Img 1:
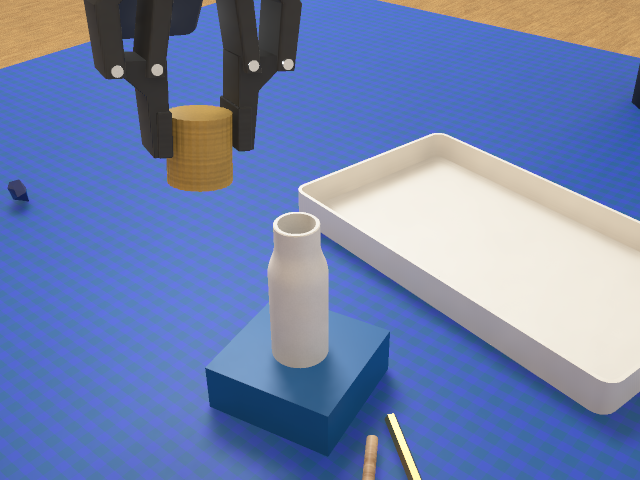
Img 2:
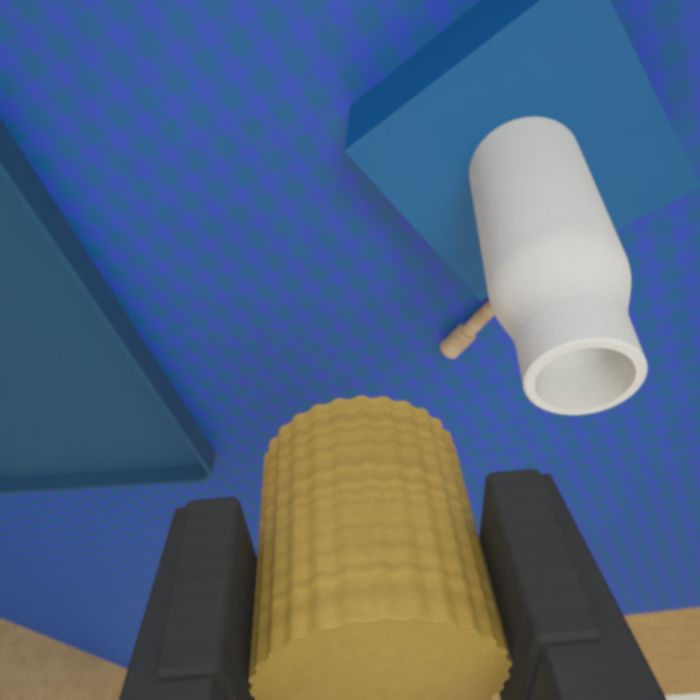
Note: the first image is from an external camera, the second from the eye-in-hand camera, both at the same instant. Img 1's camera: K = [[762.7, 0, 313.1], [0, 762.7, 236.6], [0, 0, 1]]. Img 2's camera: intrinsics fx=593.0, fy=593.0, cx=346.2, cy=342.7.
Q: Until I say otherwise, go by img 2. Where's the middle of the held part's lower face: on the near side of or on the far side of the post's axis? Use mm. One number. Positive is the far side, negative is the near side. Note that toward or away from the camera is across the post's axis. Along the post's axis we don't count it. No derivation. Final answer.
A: -18.0
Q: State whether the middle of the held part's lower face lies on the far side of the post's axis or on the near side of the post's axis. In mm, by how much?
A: Near side, 18.0 mm
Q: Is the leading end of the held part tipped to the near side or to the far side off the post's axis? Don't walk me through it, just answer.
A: Far side
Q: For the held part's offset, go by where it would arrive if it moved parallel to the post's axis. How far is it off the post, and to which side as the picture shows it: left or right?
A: 36.9 mm to the left
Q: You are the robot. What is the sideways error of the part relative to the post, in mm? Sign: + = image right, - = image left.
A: -36.9 mm
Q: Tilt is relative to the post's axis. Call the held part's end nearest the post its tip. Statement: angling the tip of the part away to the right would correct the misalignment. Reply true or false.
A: true
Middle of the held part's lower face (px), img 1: [200, 180]
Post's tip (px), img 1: [296, 223]
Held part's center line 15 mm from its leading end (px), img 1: [199, 147]
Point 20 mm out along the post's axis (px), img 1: [295, 184]
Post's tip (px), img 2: [584, 380]
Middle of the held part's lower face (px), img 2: [360, 466]
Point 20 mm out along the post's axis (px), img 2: [611, 476]
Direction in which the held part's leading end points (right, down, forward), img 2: [-0.05, -0.61, 0.79]
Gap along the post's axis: 25.7 mm
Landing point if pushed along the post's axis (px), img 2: [366, 338]
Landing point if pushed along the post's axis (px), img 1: [205, 231]
